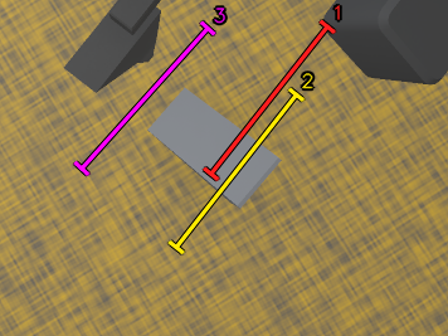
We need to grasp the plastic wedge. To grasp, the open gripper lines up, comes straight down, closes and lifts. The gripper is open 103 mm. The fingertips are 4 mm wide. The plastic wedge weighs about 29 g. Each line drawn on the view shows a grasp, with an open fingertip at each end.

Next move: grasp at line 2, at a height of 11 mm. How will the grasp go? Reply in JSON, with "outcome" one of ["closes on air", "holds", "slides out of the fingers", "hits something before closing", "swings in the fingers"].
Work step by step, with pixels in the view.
Open fingertips: [176, 247] and [296, 94]
Way in: clear.
The fingers overlap it by 16 mm from their tips.
Width at the pads: 31 mm
Once gripped, the pads press on it head-on.
Weight: about 29 g
Center of mass: [221, 154], 11 mm horizontally from the middle of where it's gripped
The pads can hold that.
Answer: {"outcome": "holds"}
